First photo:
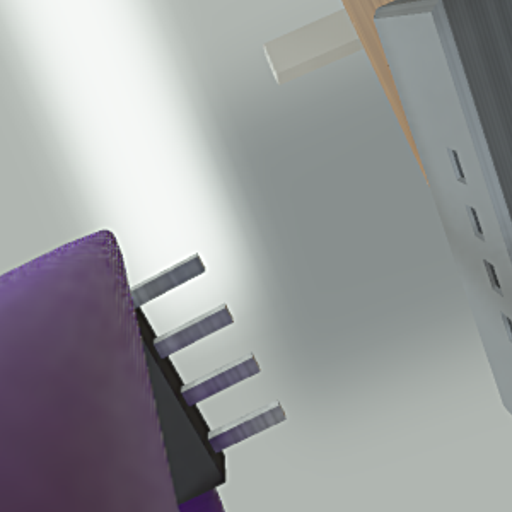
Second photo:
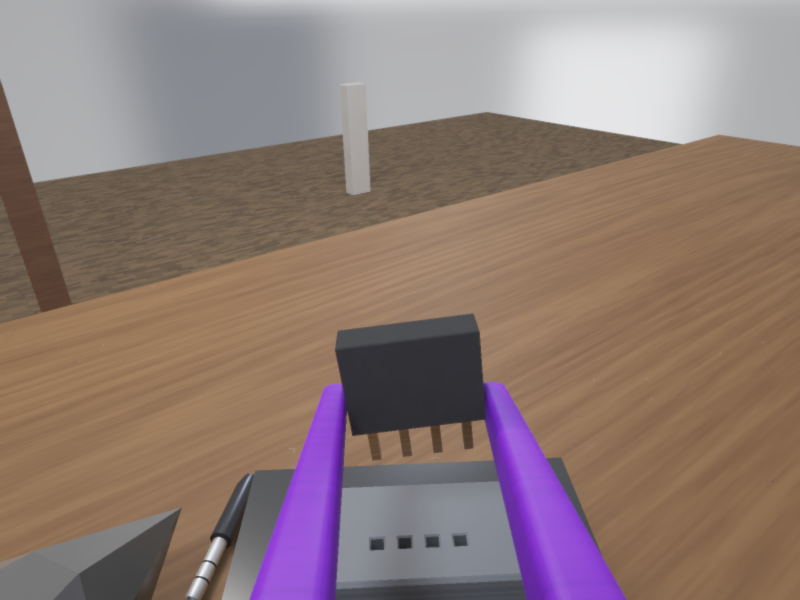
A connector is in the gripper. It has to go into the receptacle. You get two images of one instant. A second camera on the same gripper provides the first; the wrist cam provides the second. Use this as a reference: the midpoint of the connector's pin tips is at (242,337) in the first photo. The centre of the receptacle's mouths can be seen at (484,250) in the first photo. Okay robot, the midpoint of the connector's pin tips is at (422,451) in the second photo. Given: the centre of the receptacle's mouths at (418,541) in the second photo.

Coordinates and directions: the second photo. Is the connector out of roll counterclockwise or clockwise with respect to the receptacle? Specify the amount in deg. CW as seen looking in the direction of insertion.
0 degrees

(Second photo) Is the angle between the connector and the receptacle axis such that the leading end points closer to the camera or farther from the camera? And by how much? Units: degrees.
Closer, 1 degree

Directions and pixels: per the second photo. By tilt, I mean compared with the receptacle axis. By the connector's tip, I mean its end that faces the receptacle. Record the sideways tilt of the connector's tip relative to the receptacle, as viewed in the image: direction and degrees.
Right, 6°

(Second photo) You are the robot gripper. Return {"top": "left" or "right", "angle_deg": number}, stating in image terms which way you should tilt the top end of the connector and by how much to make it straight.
{"top": "right", "angle_deg": 6}

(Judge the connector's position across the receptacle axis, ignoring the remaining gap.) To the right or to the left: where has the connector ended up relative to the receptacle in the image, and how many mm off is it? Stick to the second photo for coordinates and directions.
To the right, 1 mm

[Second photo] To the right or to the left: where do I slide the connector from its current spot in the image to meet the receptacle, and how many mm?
To the left, 1 mm

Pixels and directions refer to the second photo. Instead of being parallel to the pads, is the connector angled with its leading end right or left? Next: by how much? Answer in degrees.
Right, 8 degrees

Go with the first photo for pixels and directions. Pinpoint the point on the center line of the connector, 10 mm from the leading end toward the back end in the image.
(178,369)

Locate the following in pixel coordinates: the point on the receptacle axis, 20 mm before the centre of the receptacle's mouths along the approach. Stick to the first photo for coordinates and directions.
(340,306)

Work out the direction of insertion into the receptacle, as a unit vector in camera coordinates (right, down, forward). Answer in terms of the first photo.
[0.92, -0.36, -0.15]

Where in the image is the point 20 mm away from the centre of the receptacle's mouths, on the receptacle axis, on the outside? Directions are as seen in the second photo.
(418,490)

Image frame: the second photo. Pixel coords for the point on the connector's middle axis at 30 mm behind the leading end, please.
(409,353)

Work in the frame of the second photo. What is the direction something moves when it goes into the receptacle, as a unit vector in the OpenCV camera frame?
[0.02, 0.89, 0.45]

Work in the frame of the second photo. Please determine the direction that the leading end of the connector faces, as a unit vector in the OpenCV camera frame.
[0.12, 0.89, 0.43]

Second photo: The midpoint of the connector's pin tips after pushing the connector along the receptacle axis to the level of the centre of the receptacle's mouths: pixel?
(422,542)

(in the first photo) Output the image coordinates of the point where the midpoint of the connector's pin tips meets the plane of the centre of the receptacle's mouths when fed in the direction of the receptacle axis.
(482,243)

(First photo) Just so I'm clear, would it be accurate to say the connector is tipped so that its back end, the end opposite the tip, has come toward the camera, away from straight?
No

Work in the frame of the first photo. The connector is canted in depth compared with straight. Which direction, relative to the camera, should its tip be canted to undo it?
Away from the camera
